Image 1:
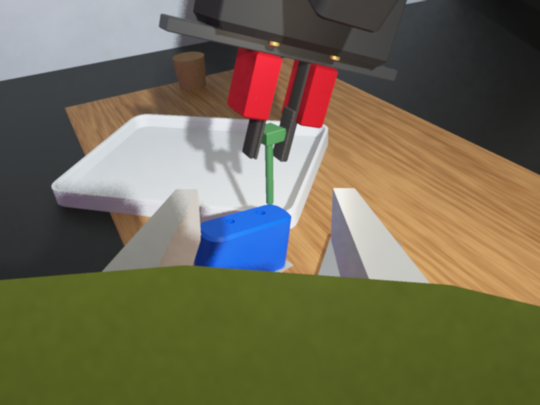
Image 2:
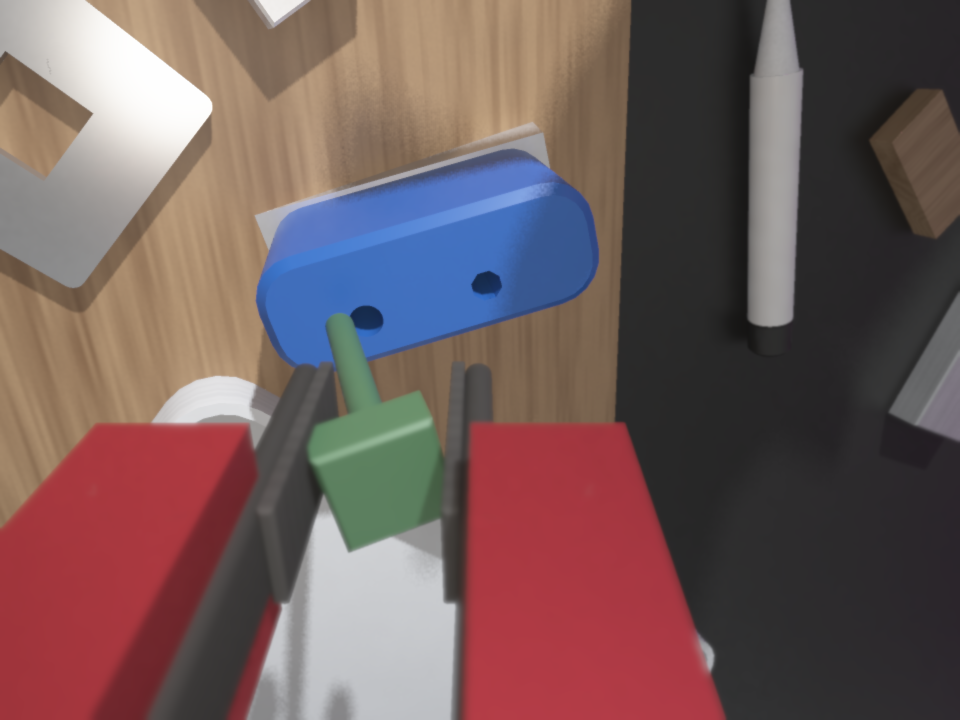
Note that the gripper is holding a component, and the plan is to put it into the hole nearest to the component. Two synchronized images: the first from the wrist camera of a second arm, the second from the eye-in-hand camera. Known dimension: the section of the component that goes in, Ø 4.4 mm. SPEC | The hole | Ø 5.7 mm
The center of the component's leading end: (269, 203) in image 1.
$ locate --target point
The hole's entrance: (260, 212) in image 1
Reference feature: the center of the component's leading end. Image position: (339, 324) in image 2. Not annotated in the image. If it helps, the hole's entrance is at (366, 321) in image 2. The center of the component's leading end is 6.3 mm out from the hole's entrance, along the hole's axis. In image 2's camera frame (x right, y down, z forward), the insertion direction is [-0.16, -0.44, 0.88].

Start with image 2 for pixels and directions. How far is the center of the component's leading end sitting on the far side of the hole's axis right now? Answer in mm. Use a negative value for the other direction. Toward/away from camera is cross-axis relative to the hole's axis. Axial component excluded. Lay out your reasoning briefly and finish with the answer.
Image 2: tip at (339, 324), hole at (366, 321)
Image 1: tip at (269, 203), hole at (260, 212)
Let g be the gap along the axis, d the offset away from image 2's camera, and s the offset to the right in image 2
s ≈ -4.4 mm
In image 2 it looks 0.4 mm out along the axis: 0.39 g + 0.92 d + 0.04 s = 0.4
In image 1 it looks 5.6 mm out along the axis: 0.89 g + 0.42 d - 0.18 s = 5.6
Solving: g = 6.4 mm, d = -2.1 mm
So: -2.1

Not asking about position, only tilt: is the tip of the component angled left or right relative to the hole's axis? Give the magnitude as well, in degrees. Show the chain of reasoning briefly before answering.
Tip at (339, 324)
30 mm back along its center line: (367, 418)
If it were straight, that would be at (335, 423)
The difference has a component of 32.2 px right
At about 8.47 px/mm, that's 32.2 / 8.47 = 3.8 mm
Its rear end leans asin(3.8 / 30) = 7° that way, so its tip points left
So: left, 7 deg

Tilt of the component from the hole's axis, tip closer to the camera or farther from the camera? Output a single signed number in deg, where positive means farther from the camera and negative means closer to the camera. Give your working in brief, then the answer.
Tip at (339, 324)
30 mm back along its center line: (367, 418)
If it were straight, that would be at (335, 423)
The difference has a component of 3.4 px closer to the camera
At about 7.17 px/mm, that's 3.4 / 7.17 = 0.5 mm
Its rear end leans asin(0.5 / 30) = 1° that way, so its tip points farther from the camera
So: 1

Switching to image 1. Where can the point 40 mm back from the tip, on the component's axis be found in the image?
(268, 136)

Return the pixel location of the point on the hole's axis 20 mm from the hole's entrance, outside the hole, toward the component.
(263, 180)

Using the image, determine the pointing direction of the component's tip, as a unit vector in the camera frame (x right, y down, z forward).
[0.01, 0.87, 0.49]

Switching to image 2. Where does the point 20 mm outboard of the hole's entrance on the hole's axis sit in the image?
(369, 376)

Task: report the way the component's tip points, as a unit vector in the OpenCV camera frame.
[-0.29, -0.42, 0.86]

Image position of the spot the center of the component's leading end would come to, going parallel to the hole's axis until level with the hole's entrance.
(339, 309)

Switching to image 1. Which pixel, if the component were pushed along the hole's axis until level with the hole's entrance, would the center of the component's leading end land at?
(268, 213)
